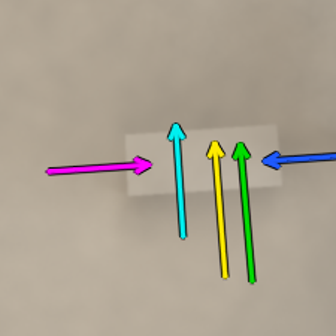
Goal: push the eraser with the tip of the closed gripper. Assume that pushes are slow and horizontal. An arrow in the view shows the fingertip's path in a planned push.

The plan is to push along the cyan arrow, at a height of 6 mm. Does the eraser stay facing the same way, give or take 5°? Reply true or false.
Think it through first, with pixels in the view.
The push goes from [183, 236] to [175, 126].
In the view, it goes mostly up.
The center of mass is at [202, 160].
The push's line passes left of the center of mass.
Pushing up, left of the center of mass, turns it clockwise.
Answer: false
